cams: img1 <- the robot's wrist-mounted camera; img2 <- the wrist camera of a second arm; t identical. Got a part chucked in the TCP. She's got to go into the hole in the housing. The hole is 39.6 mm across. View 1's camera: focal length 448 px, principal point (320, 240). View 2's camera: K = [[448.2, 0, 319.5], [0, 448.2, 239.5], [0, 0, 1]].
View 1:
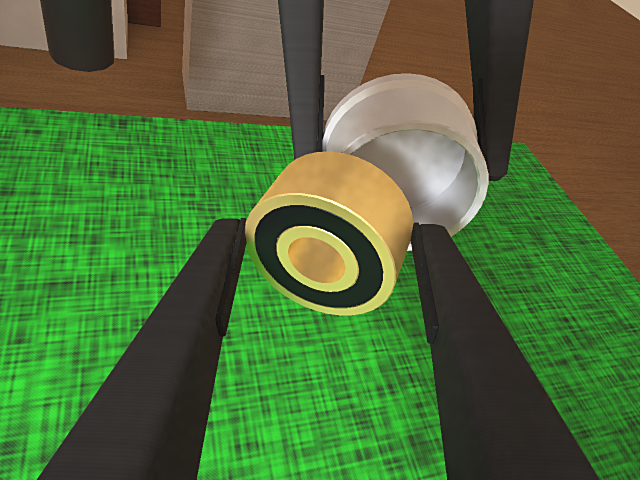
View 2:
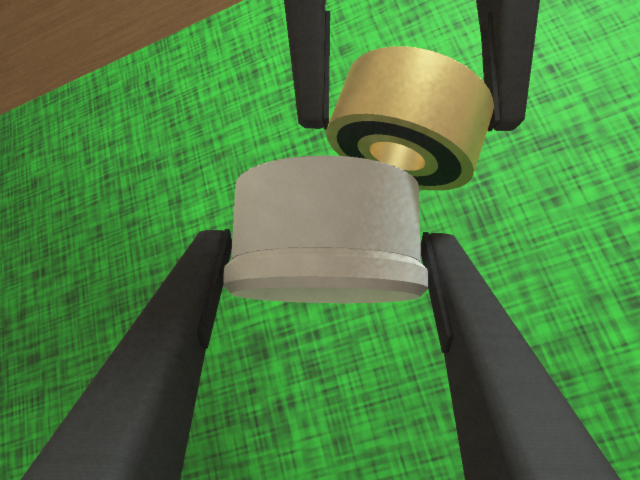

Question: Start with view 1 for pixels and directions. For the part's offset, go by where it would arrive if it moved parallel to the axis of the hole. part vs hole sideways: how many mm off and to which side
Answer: 18 mm, left

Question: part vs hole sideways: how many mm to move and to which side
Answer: 18 mm, right

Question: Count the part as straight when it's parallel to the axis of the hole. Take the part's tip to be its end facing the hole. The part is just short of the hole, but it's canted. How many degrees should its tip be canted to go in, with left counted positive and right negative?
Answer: +19°

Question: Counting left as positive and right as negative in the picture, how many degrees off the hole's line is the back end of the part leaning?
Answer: 19°

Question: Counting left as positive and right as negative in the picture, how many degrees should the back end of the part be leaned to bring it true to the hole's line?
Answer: -19°

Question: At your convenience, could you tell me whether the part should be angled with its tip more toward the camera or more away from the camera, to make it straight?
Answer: Toward
